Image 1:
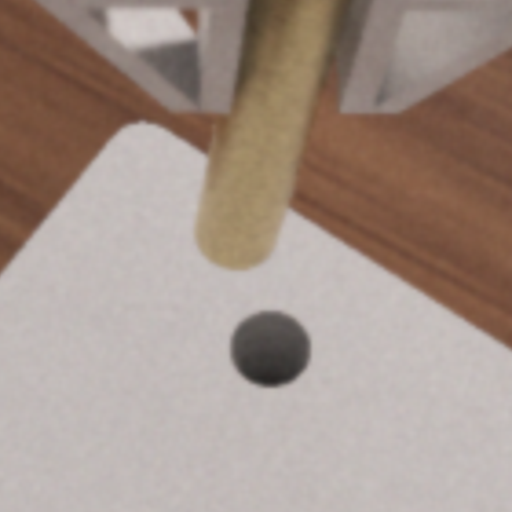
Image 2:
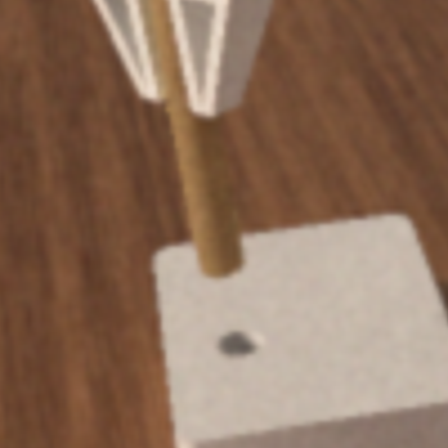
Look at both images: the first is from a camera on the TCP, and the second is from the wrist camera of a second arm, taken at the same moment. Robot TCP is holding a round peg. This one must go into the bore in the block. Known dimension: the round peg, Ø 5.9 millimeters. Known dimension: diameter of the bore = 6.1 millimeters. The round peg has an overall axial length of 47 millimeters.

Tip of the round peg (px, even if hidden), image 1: (234, 234)
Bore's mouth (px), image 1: (270, 348)
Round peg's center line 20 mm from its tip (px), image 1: (269, 103)
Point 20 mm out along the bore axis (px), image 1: (270, 241)
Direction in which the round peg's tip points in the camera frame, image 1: [-0.04, 0.44, 0.90]
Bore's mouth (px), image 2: (239, 343)
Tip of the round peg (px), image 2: (223, 270)
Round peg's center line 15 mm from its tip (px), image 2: (203, 163)
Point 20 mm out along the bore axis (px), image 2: (225, 213)
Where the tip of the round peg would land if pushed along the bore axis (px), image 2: (234, 360)
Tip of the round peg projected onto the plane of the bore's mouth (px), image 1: (237, 309)

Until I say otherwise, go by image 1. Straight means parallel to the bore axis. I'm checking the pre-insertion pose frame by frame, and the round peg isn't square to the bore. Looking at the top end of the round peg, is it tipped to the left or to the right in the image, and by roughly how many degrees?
To the right, about 7°

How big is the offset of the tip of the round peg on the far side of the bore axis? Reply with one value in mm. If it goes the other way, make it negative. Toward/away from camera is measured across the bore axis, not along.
3.1

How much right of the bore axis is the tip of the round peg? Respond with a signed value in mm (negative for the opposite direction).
-2.4

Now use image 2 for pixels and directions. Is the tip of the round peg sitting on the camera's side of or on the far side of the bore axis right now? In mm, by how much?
3.8 mm to the camera's side
